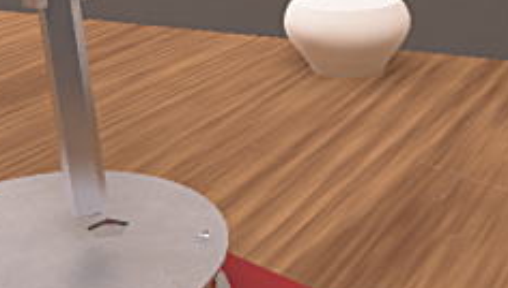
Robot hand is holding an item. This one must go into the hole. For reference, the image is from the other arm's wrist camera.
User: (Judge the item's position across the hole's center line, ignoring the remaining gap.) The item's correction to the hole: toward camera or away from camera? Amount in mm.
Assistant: Away from camera, 4.3 mm.

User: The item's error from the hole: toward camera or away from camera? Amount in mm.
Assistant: Toward camera, 4.3 mm.

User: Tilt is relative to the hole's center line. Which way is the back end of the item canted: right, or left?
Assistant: It's canted left.

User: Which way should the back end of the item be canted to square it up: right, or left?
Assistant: It should be canted right.

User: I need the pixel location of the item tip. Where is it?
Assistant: [89, 209]

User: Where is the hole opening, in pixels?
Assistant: [108, 228]

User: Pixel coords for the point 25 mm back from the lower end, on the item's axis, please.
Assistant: [78, 141]

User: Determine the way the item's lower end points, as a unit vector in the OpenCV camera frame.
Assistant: [0.12, 0.98, 0.14]

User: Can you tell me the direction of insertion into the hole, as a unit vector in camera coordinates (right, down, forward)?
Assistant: [0.06, 0.99, 0.12]

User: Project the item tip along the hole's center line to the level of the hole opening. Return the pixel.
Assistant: [91, 236]
